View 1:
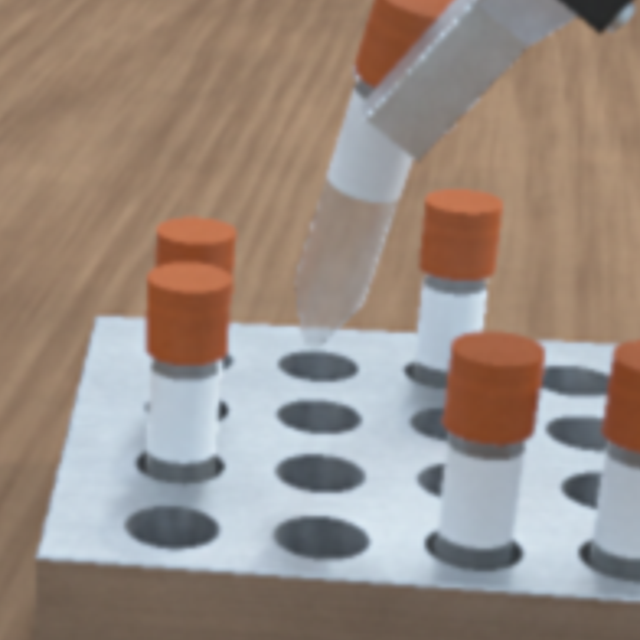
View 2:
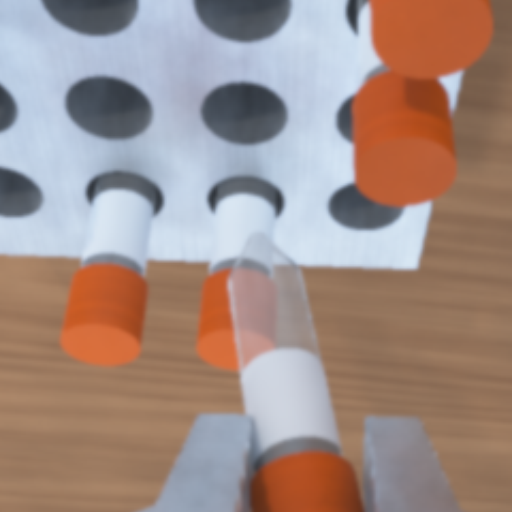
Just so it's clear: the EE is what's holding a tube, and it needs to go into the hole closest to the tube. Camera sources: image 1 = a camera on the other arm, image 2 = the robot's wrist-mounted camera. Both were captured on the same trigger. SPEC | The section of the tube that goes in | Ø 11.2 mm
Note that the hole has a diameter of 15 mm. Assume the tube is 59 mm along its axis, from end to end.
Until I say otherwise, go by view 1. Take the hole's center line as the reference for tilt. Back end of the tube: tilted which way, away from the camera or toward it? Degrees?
Toward the camera, 9°
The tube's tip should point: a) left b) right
b
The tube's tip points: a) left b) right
a
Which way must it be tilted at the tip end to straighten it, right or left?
right
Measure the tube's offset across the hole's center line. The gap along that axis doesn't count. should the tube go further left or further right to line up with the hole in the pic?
further right
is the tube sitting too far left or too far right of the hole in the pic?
too far left
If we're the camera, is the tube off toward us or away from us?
toward us
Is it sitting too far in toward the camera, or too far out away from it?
Too far in toward the camera
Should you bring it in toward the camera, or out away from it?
Out away from it
